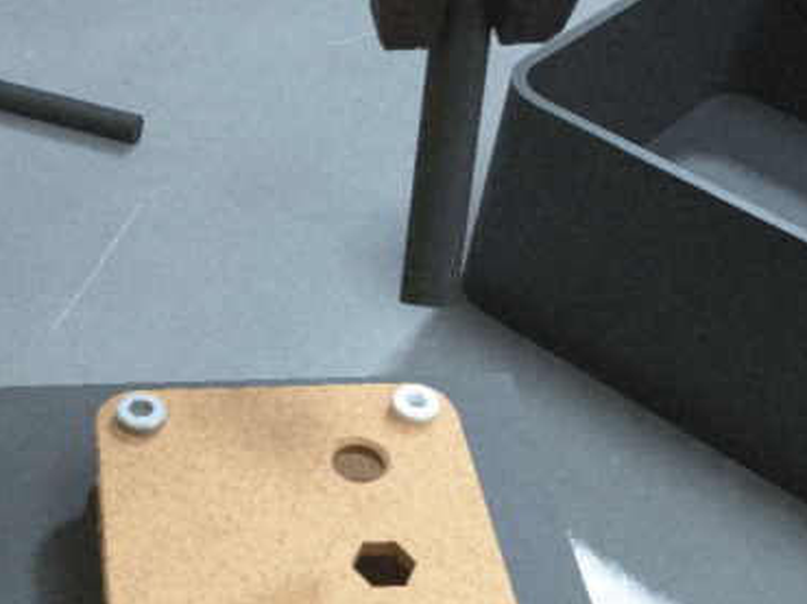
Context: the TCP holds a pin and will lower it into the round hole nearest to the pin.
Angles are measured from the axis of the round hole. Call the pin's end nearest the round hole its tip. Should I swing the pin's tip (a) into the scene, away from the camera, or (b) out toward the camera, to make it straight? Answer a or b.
a

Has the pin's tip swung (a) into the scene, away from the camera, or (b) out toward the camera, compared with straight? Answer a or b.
b

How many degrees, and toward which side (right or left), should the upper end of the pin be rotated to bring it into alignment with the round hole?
5° to the right

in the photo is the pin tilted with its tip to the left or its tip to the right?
right

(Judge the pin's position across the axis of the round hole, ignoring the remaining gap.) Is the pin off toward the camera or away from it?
away

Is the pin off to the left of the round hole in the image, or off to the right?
It's off to the right.

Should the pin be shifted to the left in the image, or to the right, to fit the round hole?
It should be shifted to the left.
